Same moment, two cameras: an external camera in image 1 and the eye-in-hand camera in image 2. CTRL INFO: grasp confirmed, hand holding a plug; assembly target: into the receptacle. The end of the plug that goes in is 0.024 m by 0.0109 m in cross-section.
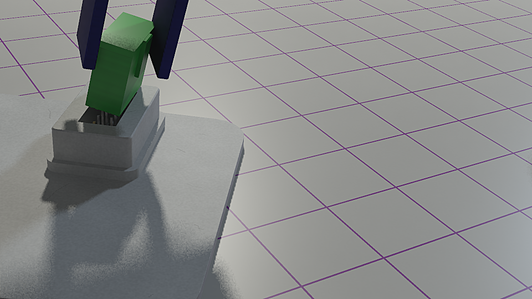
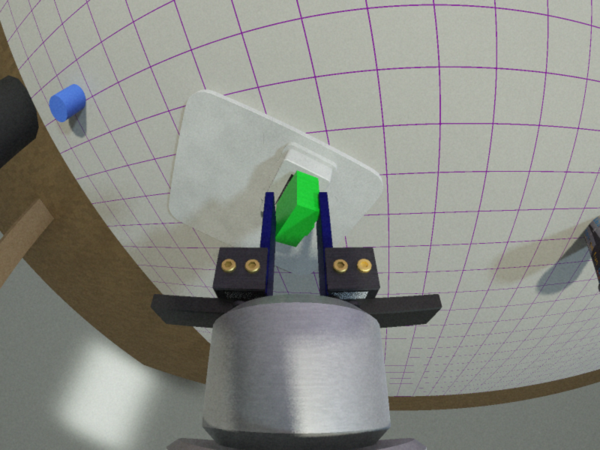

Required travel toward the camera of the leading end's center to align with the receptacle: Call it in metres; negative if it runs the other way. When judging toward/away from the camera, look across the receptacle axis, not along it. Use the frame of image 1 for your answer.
0.0051

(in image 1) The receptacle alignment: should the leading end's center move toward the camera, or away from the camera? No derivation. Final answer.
toward

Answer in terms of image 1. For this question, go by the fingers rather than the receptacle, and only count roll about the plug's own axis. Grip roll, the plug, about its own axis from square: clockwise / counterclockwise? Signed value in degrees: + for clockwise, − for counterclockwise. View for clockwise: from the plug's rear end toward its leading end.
25.1

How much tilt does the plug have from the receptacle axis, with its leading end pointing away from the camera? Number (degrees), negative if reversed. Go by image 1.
3.8

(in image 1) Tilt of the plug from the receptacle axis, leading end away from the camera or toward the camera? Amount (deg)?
away, 3.8 deg

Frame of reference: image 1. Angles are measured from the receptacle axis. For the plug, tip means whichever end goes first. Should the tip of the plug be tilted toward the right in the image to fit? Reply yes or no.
yes

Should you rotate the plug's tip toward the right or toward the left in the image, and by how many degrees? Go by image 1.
Toward the right, 11.9°
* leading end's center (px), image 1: x=114, y=95
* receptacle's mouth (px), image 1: x=108, y=106
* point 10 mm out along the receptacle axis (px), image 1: x=107, y=77
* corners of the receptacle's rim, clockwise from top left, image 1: x=102, y=88, x=137, y=92, x=115, y=126, x=77, y=121
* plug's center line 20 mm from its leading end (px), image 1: x=126, y=39
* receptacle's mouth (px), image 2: x=292, y=196
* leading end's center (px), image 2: x=296, y=191
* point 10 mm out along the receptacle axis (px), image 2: x=287, y=209
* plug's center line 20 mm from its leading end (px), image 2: x=296, y=222
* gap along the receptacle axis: 0.0013 m
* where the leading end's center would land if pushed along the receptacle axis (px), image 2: x=297, y=189
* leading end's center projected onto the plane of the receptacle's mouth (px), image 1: x=114, y=99
